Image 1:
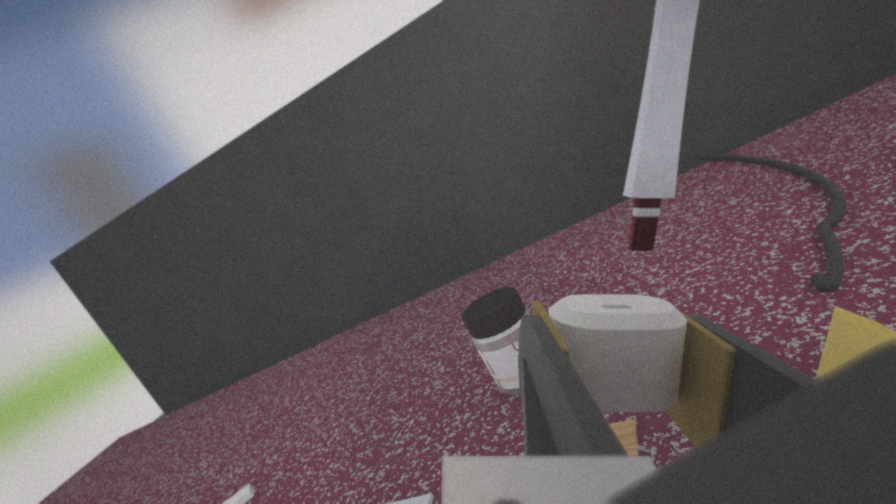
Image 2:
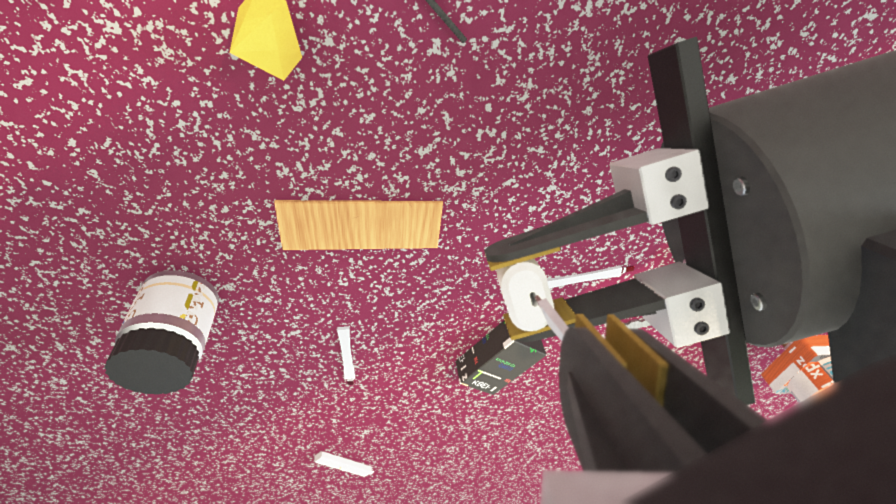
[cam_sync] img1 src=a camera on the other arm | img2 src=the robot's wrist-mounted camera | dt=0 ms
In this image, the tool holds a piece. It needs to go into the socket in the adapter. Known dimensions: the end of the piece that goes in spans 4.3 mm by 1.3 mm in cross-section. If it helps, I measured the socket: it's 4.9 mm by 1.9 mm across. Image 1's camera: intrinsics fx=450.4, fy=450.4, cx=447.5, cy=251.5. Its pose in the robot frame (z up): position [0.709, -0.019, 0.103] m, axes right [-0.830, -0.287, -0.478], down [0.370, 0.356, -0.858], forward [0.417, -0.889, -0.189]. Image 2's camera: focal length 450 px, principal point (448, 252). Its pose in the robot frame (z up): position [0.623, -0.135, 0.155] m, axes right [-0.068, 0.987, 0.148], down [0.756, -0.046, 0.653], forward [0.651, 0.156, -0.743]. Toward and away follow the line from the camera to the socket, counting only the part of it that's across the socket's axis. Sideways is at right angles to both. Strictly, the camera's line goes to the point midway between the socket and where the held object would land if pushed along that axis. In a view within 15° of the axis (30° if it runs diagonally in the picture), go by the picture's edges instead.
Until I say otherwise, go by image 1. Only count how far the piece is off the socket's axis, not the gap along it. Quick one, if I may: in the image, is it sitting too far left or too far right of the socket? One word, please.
right
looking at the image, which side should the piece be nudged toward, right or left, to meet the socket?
left
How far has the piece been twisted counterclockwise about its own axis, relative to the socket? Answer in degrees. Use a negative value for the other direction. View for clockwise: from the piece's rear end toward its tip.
9
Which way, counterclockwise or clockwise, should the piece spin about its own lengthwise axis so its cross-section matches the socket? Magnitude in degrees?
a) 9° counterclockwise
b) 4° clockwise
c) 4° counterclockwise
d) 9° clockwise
d
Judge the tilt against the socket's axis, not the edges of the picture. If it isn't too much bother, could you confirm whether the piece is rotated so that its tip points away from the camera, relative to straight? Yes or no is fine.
Yes
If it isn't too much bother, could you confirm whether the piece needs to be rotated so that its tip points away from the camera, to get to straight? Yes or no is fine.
No
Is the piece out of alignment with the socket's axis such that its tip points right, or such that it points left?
left
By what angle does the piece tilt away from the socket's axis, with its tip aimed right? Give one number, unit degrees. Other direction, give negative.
-3
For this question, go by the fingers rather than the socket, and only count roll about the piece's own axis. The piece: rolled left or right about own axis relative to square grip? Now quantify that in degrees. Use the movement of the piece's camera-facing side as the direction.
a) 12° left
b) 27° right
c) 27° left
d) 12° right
b
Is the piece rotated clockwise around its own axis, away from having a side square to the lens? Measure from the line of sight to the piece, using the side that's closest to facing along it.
no
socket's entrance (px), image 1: (616, 306)
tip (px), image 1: (640, 249)
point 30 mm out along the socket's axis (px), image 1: (631, 117)
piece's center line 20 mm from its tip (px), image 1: (660, 119)
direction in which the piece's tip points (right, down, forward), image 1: [-0.03, 0.97, 0.26]
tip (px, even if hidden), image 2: (539, 301)
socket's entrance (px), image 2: (533, 299)
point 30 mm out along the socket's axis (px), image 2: (557, 343)
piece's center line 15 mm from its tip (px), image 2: (553, 320)
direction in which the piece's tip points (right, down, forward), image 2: [-0.04, -0.20, 0.98]
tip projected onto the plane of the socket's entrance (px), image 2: (532, 290)
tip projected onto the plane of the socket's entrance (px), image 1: (635, 307)
